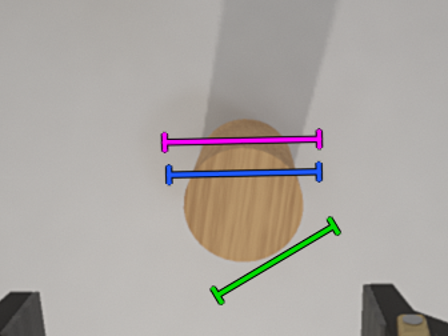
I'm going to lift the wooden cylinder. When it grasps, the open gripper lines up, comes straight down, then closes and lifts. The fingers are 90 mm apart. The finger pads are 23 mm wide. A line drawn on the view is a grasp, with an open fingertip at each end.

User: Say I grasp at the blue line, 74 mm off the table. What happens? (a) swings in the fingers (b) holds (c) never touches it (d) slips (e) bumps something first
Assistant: b
